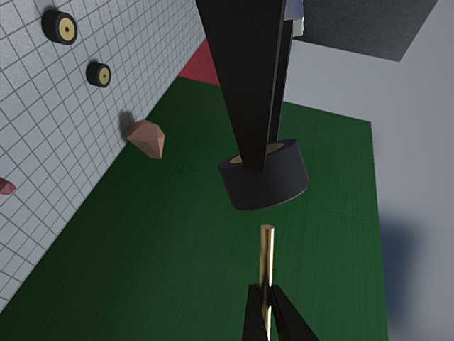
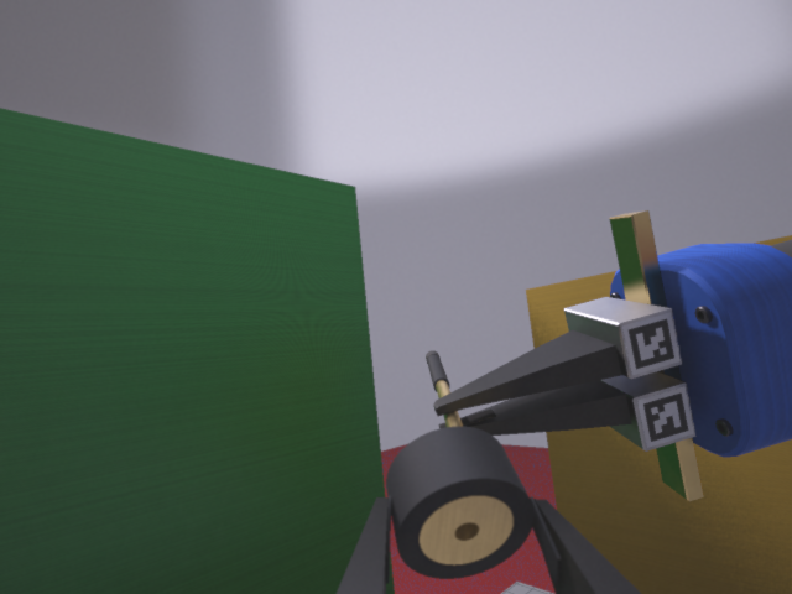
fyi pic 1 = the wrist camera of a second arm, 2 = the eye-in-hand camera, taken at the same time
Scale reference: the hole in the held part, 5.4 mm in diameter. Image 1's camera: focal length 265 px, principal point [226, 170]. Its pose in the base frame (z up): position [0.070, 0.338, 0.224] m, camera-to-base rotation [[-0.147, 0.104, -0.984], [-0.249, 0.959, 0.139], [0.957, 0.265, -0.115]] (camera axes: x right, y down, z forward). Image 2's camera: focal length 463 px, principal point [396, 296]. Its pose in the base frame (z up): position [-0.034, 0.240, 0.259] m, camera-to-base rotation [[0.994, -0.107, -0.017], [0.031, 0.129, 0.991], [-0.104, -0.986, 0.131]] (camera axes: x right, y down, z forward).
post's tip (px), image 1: [267, 226]
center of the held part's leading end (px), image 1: [269, 193]
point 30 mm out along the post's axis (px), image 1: [271, 142]
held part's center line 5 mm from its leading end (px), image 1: [265, 181]
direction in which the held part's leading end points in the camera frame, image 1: [0.34, 0.92, 0.18]
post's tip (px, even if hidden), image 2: [463, 452]
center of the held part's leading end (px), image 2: [446, 473]
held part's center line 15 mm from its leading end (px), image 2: [465, 527]
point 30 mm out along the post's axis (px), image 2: [483, 517]
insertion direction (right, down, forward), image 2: [0.01, -0.10, 1.00]
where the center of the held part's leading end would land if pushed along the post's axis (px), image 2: [442, 453]
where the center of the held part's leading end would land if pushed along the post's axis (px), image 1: [268, 222]

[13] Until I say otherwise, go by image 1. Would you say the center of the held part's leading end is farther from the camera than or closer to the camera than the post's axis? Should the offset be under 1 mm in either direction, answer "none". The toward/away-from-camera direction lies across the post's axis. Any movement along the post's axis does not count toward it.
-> farther

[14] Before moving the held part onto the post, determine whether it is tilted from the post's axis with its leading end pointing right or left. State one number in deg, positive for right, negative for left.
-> 20.0

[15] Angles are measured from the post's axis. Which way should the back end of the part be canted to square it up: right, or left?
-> It should be canted right.

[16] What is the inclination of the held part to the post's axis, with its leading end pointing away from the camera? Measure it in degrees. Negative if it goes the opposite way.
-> 8.5

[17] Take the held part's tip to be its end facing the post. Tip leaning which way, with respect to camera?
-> Away from the camera.
